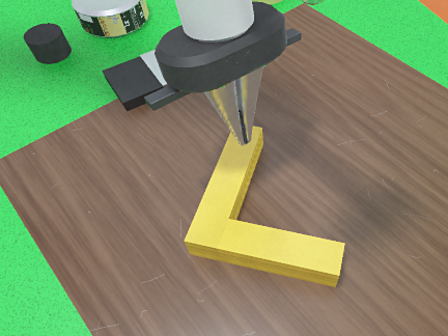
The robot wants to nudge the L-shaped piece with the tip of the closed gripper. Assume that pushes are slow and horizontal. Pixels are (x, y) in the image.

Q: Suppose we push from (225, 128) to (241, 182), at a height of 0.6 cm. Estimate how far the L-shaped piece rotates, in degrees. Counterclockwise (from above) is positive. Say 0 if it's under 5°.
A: -17
